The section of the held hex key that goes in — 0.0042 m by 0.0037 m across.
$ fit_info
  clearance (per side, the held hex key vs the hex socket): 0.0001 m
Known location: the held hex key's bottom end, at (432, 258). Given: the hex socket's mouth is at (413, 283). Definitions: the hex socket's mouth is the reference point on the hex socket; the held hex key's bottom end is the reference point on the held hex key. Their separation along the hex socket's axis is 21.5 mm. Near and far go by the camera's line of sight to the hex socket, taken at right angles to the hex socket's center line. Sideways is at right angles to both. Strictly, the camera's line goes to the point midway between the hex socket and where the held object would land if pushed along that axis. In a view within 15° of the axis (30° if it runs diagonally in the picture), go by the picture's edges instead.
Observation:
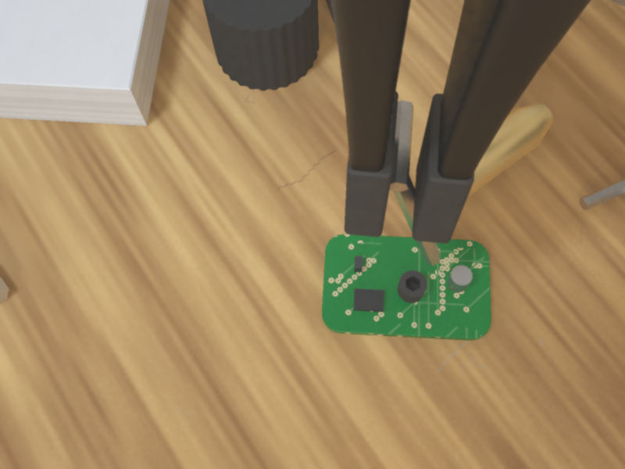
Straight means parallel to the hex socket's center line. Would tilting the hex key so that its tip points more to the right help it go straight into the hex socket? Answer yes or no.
no
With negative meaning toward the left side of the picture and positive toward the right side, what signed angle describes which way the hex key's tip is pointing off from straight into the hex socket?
+15°
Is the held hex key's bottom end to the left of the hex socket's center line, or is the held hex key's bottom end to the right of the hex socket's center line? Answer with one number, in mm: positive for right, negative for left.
3
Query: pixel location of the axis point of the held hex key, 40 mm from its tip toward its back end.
(404, 190)
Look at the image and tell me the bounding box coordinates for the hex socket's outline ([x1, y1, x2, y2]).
[405, 276, 420, 290]
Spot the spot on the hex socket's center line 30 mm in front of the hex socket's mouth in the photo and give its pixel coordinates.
(426, 245)
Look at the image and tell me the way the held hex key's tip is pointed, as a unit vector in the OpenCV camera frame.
[0.29, 0.37, 0.88]
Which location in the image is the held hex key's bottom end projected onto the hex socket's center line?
(422, 257)
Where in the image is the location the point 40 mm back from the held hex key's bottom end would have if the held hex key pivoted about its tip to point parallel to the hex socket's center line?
(459, 190)
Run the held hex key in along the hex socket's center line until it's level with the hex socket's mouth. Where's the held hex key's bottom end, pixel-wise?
(422, 284)
